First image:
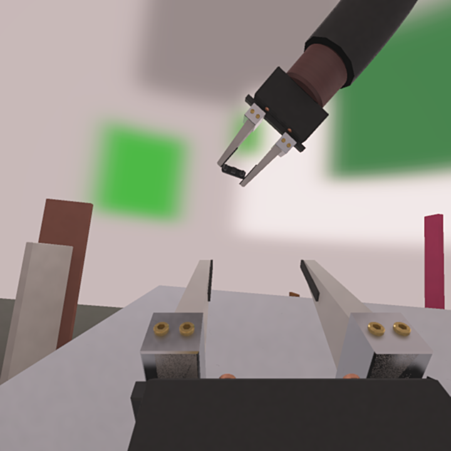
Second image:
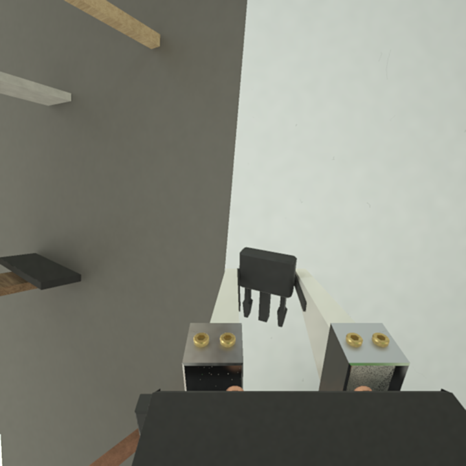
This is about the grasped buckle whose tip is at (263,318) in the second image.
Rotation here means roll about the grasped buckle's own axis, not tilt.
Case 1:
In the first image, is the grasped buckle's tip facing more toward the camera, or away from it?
Toward
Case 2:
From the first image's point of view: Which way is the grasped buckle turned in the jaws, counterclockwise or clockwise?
Counterclockwise
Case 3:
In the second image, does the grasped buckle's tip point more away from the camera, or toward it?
Away
